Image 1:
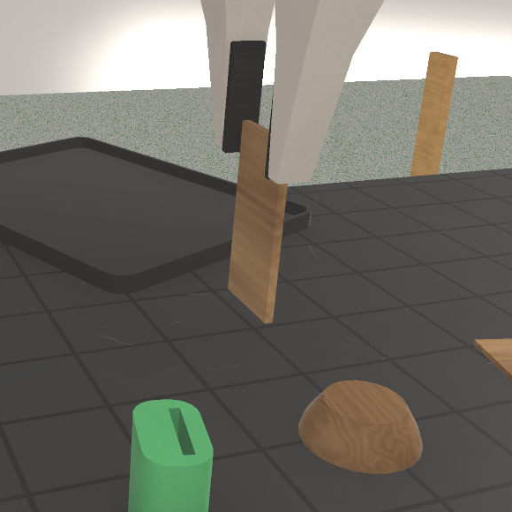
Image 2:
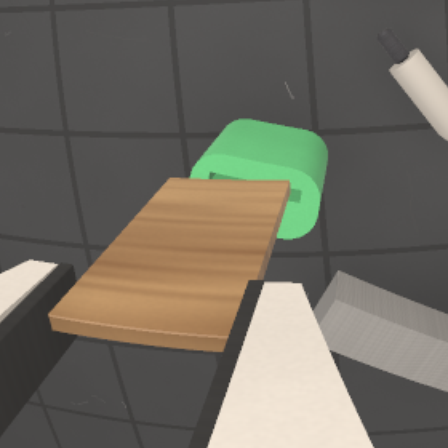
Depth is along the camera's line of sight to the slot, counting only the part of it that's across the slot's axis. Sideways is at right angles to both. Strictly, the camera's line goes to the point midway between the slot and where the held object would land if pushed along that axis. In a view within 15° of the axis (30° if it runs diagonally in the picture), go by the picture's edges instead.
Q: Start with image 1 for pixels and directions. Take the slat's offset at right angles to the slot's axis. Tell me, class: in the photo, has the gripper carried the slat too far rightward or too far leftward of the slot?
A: It has carried it too far rightward.
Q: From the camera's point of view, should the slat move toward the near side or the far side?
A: Toward the near side.
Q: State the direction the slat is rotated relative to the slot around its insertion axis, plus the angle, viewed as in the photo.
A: counterclockwise, 12°
